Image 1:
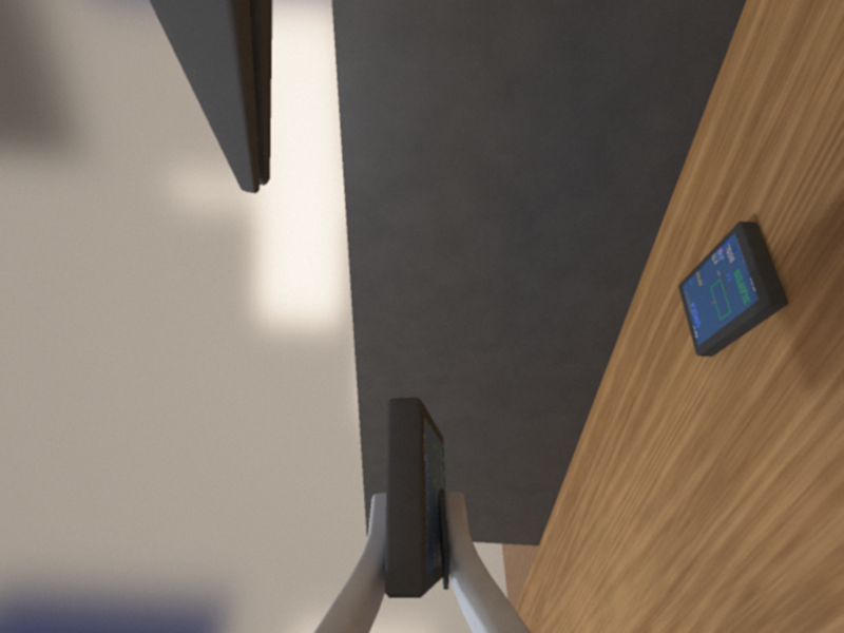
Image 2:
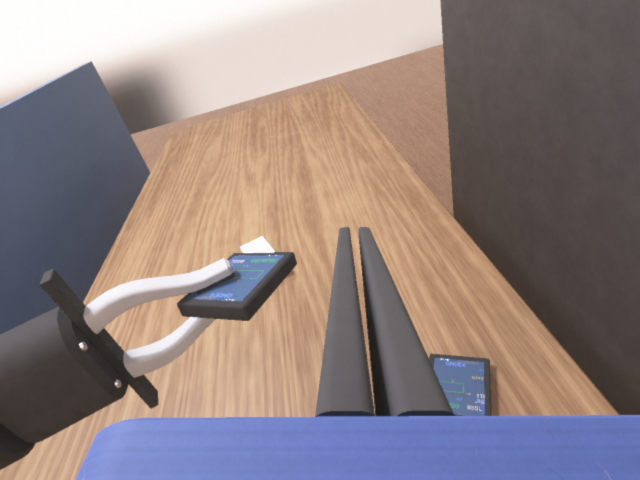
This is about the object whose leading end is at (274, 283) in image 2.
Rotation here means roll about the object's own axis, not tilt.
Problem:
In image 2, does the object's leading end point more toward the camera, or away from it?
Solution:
Toward

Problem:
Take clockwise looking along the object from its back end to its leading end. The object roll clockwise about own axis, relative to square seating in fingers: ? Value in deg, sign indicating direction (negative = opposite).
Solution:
-10

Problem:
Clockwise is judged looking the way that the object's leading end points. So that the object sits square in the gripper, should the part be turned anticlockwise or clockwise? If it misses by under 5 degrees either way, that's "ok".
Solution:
Clockwise

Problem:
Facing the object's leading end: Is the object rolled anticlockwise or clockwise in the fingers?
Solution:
Clockwise

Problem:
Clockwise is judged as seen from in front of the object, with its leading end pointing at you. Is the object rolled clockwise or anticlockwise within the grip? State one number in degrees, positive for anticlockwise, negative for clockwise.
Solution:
-10
